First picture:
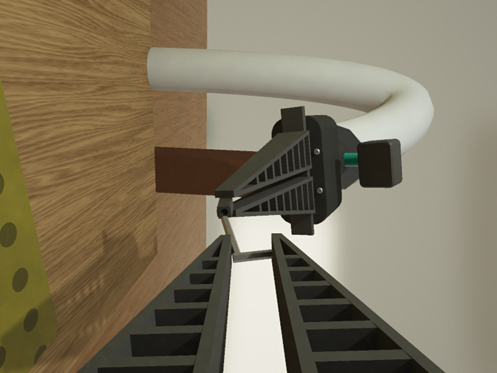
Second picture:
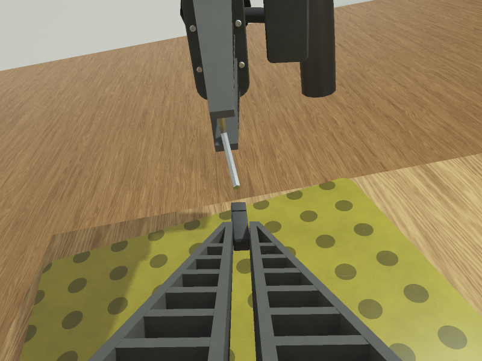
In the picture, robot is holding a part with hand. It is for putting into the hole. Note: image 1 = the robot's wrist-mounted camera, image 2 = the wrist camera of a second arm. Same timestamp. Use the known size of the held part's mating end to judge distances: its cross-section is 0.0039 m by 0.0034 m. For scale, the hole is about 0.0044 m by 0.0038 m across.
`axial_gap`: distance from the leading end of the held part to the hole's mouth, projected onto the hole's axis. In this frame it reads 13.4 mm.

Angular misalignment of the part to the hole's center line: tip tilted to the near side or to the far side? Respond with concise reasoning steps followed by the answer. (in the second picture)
Tip at (236, 187)
30 mm back along its center line: (226, 146)
If it were straight, that would be at (233, 153)
The difference has a component of 7.9 px to the near side
At about 1.46 px/mm, that's 7.9 / 1.46 = 5.4 mm
Its back end leans asin(5.4 / 30) = 10° that way, so its tip points to the far side
Answer: far side

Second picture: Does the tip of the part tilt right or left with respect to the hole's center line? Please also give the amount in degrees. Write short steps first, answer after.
Tip at (236, 187)
30 mm back along its center line: (226, 146)
If it were straight, that would be at (233, 153)
The difference has a component of 5.8 px left
At about 1.78 px/mm, that's 5.8 / 1.78 = 3.3 mm
Its back end leans asin(3.3 / 30) = 6° that way, so its tip points right
Answer: 6° right

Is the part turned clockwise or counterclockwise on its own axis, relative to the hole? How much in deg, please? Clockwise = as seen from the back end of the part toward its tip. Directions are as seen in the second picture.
Unclear from this view: probably between 28° clockwise and 4° counterclockwise. A closer look or another angle would help.
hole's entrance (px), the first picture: (224, 212)
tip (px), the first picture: (224, 219)
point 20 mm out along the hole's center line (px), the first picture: (222, 223)
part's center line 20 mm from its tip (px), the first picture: (230, 235)
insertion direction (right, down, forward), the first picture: [0.00, -0.21, 0.98]
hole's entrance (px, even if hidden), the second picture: (238, 207)
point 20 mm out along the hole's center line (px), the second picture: (235, 180)
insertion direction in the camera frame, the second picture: [0.07, 0.64, -0.77]
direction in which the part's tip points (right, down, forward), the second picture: [0.19, 0.75, -0.63]
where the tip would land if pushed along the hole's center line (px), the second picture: (238, 205)
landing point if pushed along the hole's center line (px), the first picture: (226, 211)

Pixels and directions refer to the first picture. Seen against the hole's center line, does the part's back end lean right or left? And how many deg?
12° right
